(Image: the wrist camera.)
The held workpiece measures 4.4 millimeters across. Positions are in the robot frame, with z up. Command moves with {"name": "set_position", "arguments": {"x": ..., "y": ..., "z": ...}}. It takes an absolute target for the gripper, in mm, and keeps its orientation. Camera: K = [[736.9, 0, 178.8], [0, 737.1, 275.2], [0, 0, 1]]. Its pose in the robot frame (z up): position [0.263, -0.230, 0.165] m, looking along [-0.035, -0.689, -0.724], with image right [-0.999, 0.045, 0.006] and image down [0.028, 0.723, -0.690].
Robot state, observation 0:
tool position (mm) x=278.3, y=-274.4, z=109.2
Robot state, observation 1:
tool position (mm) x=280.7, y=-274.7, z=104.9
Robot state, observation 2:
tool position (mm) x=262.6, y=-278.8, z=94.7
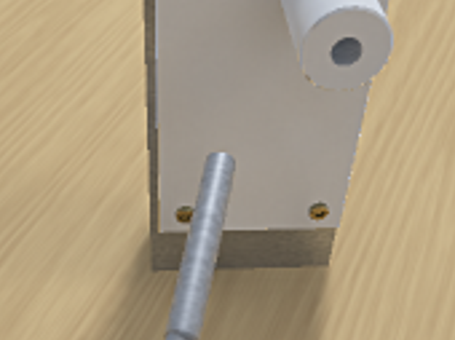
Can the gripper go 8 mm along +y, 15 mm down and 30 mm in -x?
{"name": "set_position", "arguments": {"x": 232.6, "y": -270.8, "z": 79.7}}
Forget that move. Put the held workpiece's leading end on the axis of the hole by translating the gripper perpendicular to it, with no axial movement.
{"name": "set_position", "arguments": {"x": 243.8, "y": -278.8, "z": 104.3}}
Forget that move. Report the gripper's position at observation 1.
x=280.7, y=-274.7, z=104.9
